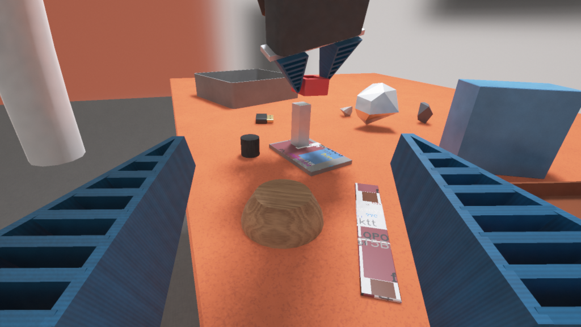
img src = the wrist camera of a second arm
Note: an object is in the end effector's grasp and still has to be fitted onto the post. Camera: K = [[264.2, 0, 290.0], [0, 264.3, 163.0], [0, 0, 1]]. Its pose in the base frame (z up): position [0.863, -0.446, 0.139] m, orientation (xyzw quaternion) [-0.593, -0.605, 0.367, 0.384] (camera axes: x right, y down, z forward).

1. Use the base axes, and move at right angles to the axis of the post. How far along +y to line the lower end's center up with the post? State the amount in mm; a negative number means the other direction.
-8.2
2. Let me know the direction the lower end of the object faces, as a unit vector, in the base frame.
[0.00, -0.04, -1.00]
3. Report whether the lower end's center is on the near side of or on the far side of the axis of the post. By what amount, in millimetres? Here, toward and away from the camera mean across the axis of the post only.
Can't tell exactly from this view: somewhere between 23.0 mm to the near side and 0.0 mm. A closer look or another angle would help.
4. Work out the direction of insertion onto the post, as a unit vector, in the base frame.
[0.00, 0.00, -1.00]
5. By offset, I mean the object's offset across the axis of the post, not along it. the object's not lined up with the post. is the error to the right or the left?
to the right
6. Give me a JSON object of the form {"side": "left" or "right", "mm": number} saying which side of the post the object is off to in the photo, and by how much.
{"side": "right", "mm": 8.6}
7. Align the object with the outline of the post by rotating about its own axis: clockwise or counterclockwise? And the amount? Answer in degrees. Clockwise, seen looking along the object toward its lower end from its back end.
counterclockwise, 6°
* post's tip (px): [301, 103]
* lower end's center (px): [309, 93]
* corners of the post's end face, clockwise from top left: [292, 102], [303, 101], [311, 104], [299, 105]
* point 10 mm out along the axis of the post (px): [302, 95]
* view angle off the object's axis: 80°
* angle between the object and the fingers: 29°
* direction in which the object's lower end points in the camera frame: [-0.07, 0.90, 0.43]
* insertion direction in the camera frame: [-0.03, 0.90, 0.44]
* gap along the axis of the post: 14.8 mm
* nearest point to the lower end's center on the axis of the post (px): [302, 91]
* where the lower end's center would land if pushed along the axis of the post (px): [308, 105]
